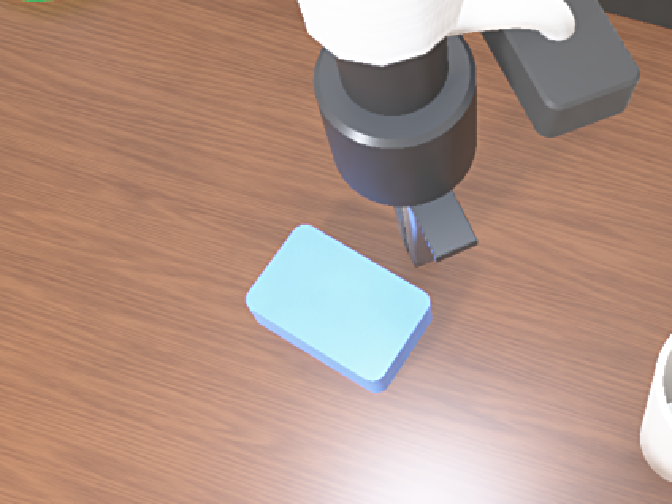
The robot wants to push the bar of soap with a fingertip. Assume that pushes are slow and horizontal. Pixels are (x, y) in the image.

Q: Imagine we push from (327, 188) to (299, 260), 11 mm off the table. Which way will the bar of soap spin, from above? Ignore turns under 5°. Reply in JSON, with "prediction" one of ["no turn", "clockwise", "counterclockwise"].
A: {"prediction": "counterclockwise"}

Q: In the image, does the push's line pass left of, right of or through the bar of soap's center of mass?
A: Left of it

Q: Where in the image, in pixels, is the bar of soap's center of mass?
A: (340, 308)
